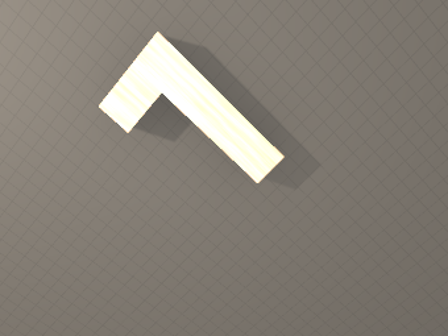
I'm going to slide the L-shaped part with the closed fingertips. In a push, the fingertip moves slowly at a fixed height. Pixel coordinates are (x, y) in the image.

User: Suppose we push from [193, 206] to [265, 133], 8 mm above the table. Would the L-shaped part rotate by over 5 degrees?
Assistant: Yes
